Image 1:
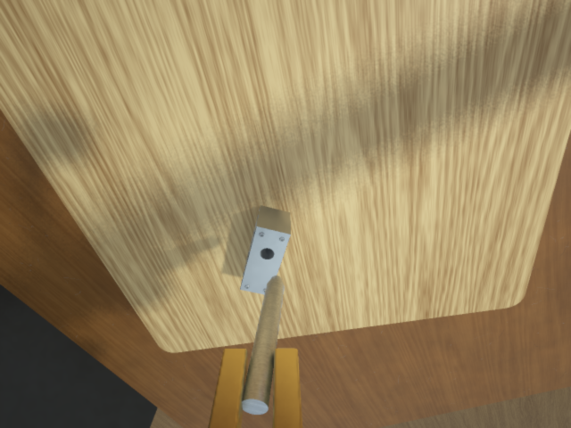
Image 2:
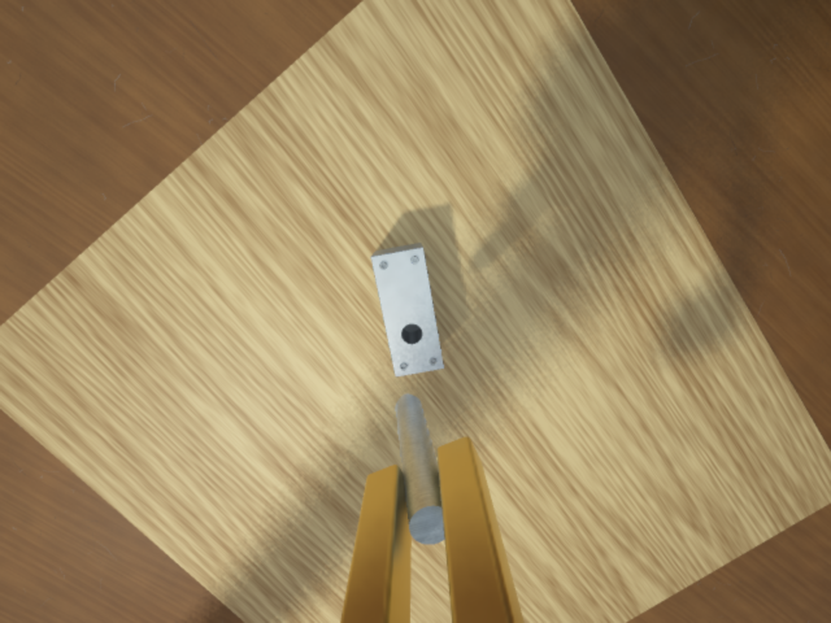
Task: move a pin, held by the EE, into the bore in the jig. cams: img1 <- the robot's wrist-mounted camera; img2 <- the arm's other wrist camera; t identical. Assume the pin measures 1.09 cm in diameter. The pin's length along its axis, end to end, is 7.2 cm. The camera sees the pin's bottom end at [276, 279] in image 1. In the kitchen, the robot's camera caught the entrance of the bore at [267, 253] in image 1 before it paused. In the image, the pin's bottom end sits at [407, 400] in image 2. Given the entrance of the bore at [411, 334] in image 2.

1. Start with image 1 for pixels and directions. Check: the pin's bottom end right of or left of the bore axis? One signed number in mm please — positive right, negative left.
8.0

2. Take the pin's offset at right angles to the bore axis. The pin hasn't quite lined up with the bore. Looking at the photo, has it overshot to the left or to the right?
It has overshot to the right.

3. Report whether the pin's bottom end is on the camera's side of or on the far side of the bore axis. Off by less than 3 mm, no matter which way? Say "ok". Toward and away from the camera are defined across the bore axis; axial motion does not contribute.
Camera's side

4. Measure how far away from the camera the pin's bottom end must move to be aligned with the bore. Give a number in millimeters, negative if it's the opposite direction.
14.2

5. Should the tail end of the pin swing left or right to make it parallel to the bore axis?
Right
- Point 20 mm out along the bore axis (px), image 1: [265, 270]
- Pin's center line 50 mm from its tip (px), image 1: [263, 353]
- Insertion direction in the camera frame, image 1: [0.01, -0.47, 0.88]
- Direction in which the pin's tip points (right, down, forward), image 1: [0.09, -0.47, 0.88]
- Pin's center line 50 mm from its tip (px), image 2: [420, 471]
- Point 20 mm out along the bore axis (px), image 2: [412, 346]
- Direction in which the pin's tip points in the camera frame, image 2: [-0.10, -0.20, 0.97]
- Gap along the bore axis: 44.4 mm
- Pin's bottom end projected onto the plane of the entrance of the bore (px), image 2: [407, 363]
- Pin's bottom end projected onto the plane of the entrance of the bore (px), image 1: [278, 239]

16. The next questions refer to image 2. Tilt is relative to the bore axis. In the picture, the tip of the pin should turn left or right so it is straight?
right

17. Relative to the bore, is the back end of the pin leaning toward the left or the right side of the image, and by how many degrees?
Toward the right side, 4 degrees
